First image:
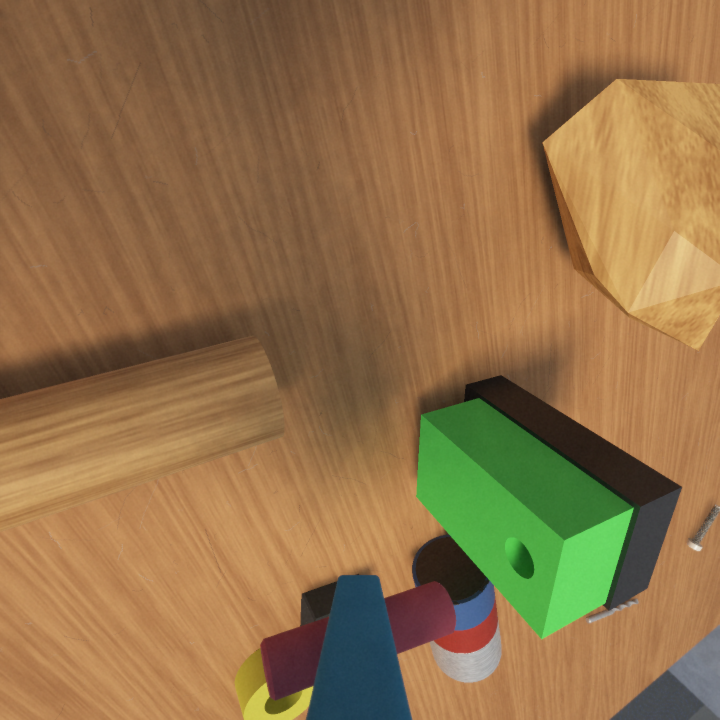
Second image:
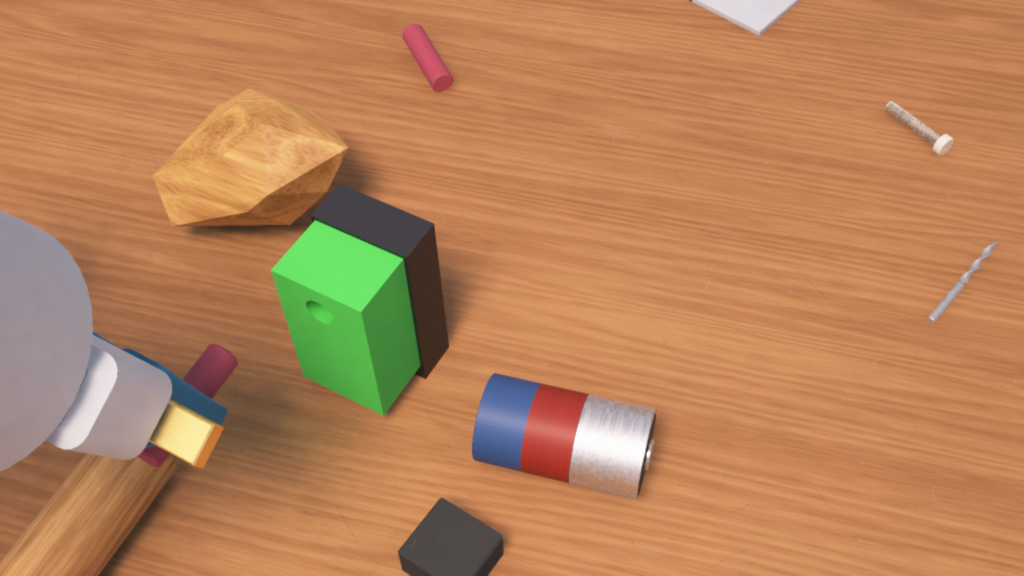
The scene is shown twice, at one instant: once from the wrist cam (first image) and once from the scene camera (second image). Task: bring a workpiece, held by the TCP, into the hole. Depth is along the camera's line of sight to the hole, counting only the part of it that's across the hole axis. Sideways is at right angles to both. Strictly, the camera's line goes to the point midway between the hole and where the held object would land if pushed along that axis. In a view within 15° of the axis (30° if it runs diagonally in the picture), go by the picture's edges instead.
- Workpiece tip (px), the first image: (445, 605)
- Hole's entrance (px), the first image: (519, 557)
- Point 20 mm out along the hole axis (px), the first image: (462, 584)
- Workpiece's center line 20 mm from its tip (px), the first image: (365, 634)
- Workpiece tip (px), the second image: (225, 353)
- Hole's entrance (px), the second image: (319, 312)
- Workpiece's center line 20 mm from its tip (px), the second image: (187, 401)
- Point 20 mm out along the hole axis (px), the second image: (285, 354)
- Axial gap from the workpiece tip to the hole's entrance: 3.41 cm
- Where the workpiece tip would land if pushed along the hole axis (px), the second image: (287, 281)
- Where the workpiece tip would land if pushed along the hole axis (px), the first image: (553, 553)
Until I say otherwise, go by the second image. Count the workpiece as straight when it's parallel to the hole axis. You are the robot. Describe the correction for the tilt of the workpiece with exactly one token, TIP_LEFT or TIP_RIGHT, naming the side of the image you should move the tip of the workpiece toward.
TIP_RIGHT
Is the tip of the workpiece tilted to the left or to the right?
The tip is tilted to the left.
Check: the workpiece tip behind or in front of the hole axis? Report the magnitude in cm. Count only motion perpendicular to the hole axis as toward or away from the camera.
0.29 cm in front
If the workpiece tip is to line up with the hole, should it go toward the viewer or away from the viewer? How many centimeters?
0.29 cm away
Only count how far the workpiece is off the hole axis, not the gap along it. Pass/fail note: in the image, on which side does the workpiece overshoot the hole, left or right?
Left
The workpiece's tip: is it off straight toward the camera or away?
Toward, by 5°.
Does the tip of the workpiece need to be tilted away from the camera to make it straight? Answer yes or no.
yes
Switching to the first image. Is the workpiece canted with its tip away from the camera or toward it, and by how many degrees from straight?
Tip toward the camera, 3°
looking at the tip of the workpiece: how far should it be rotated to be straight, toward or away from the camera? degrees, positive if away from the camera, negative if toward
+3°
